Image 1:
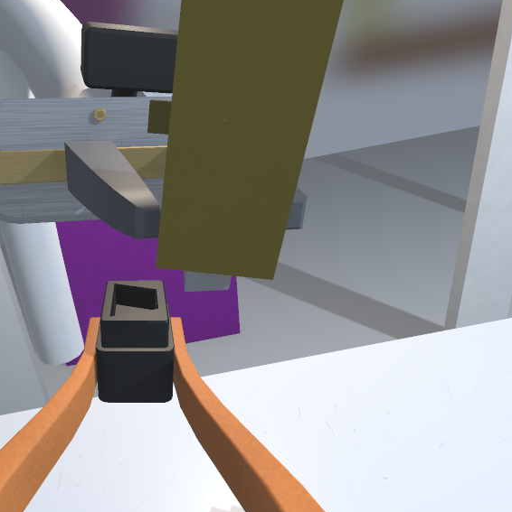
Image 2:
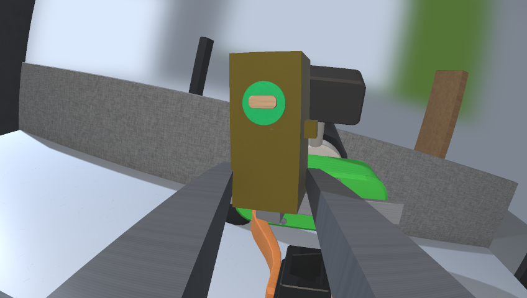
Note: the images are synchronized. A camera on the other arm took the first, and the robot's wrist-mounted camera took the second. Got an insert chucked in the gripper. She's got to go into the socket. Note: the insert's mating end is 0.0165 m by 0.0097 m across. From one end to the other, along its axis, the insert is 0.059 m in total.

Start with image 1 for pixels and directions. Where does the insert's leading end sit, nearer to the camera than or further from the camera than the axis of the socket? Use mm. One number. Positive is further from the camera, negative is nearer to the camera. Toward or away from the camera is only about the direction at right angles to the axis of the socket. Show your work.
Image 1: tip at x=204, y=278, socket at x=134, y=298
Image 2: tip at x=271, y=214, socket at x=307, y=265
Let g be the gap along the axis, d the offset away from image 1's camera, and s the offset to the right in image 1
s ≈ 17.3 mm
In image 1 it looks 4.5 mm out along the axis: 0.89 g + 0.45 d - 0.04 s = 4.5
In image 2 it looks 16.9 mm out along the axis: 0.8 g - 0.61 d + 0.01 s = 16.9
Solving: g = 11.8 mm, d = -11.9 mm
Answer: -11.9
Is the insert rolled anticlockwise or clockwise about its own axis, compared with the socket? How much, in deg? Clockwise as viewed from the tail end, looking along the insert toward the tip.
Clockwise, 5 degrees
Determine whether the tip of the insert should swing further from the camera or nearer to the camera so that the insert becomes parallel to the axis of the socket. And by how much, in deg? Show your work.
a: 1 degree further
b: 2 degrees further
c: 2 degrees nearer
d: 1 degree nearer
If it were straight, the insert would be seen about 67° from end-on
It's seen about 65° from end-on
Its tail end leans 67 - 65 = 2° nearer to the camera, so its tip points further from the camera
Answer: c
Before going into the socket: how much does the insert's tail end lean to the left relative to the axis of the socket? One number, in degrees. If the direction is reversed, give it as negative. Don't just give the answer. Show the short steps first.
Tip at x=204, y=278
50 mm back along its center line: x=246, y=23
If it were straight, that would be at x=221, y=25
The difference has a component of 23.5 px to the right
At about 5.74 px/mm, that's 23.5 / 5.74 = 4.1 mm
Its tail end leans asin(4.1 / 50) = 5° that way, so its tip points to the left
Answer: -5
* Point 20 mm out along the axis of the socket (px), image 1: x=134, y=228
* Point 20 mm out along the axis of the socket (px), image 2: x=316, y=218
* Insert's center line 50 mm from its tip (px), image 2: x=273, y=81
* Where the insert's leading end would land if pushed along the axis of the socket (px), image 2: x=269, y=240
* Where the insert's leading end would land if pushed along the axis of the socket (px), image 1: x=201, y=323
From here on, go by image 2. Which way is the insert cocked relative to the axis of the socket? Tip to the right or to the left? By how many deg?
Right, 4 degrees
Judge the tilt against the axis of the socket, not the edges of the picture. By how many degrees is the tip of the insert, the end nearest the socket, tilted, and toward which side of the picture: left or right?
4° to the right
